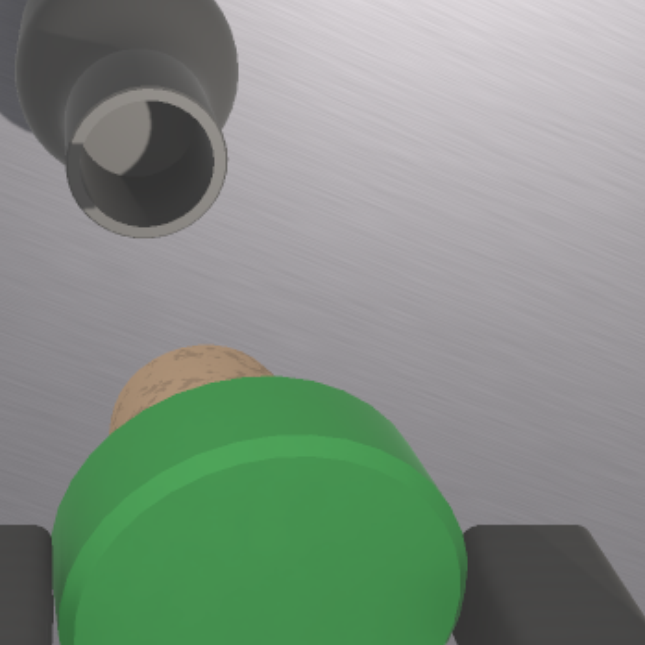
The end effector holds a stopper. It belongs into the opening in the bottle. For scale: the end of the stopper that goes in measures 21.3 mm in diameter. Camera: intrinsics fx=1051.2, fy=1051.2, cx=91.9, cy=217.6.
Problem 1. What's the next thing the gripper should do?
Tilt the stopper's rear end 5° left, pivoting on its leading end. Move the stopper 0.6 mm right and 5.4 mm away from the camera. Then slide it straight in.
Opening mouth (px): x=146, y=165
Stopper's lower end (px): x=197, y=421
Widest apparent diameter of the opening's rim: 135 px
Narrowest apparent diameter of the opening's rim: 125 px
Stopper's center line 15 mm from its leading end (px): x=236, y=529
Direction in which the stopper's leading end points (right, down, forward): [-0.12, -0.39, 0.91]
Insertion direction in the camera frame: [-0.03, -0.39, 0.92]
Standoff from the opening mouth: 81.5 mm
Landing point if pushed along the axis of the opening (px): x=136, y=136
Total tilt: 5°
